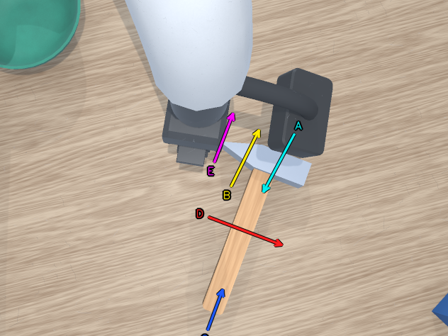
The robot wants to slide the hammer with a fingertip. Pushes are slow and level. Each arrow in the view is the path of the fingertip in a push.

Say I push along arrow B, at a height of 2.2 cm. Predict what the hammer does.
It slides, and turns clockwise by about 45° (seen from above).
